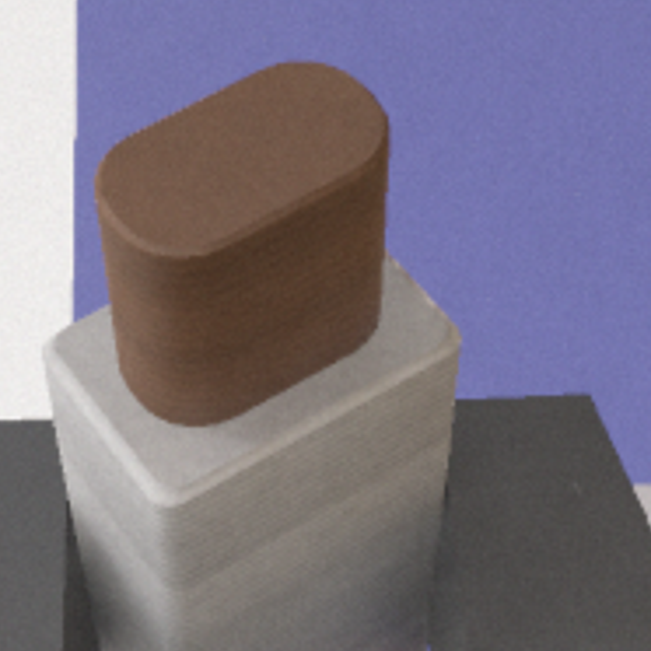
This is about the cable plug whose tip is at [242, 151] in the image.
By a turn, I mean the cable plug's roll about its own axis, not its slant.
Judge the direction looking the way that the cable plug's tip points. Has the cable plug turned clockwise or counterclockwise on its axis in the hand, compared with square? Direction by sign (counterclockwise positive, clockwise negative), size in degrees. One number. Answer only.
-31
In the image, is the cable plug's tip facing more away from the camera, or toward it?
Toward
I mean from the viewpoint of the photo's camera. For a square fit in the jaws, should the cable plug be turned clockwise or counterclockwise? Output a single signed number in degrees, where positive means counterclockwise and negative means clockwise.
-31
